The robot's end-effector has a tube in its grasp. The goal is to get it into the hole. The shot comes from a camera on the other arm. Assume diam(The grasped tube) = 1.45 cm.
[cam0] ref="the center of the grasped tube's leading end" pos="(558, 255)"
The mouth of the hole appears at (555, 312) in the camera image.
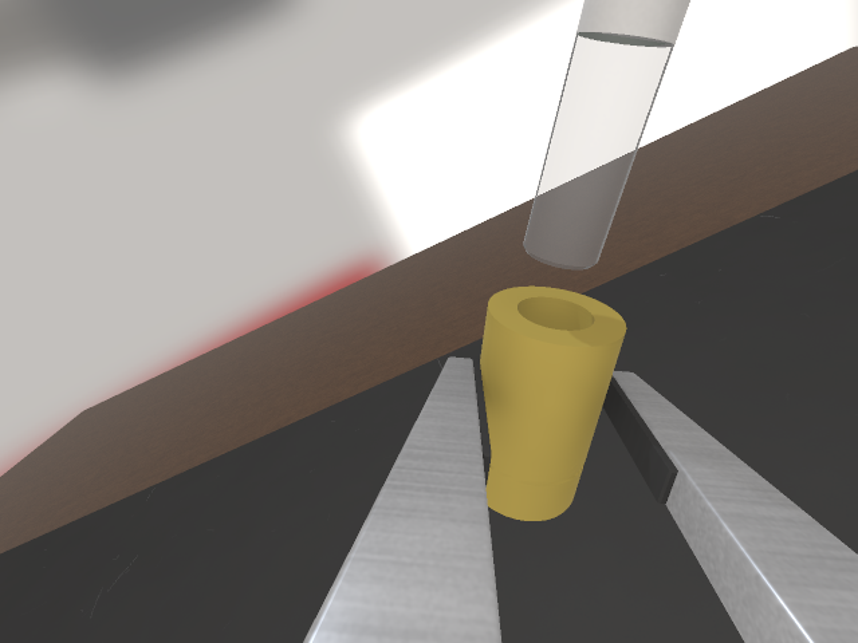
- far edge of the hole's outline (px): (557, 298)
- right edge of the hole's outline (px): (594, 320)
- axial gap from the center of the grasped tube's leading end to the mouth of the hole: 11.0 mm
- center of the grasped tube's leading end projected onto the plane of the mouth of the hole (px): (548, 306)
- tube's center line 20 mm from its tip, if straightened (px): (582, 146)

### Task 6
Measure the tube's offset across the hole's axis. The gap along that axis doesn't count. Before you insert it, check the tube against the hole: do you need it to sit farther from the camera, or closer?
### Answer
Closer

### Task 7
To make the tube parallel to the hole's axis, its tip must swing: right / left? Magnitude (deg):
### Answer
5° right

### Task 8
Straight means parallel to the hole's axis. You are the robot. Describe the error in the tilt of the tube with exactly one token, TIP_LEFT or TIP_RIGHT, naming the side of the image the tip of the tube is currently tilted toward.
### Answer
TIP_LEFT

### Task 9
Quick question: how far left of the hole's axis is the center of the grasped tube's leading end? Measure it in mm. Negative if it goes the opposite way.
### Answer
1.6

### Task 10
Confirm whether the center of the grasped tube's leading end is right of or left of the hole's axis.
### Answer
left
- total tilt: 5°
